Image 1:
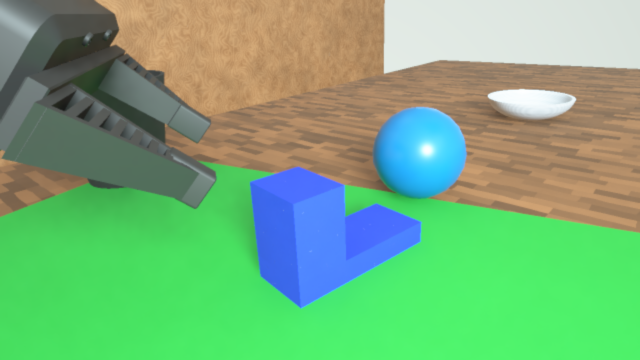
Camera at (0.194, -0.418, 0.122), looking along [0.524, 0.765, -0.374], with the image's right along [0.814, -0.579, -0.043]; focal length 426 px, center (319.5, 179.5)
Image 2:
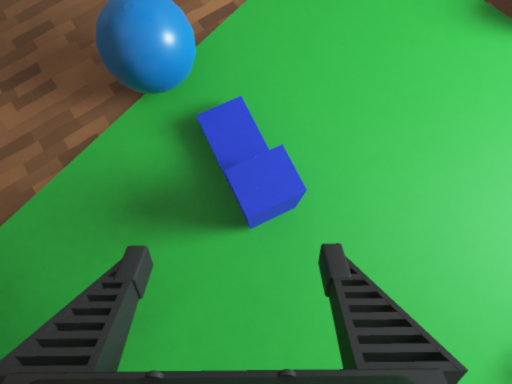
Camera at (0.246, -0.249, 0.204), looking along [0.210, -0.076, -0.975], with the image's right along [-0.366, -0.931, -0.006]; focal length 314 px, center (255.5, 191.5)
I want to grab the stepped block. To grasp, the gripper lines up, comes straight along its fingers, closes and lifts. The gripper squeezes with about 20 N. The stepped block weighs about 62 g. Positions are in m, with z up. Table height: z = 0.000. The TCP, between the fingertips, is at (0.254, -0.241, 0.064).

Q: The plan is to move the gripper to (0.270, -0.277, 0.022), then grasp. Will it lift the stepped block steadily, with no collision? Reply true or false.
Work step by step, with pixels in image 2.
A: Open fingertips: (223, 209) and (348, 207)
Their height above the table: 0.022 m
Way in: clear.
The fingers overlap it by 0.017 m from their tips.
They meet a corner or a slope.
That's too steep for friction to hold.
Answer: false
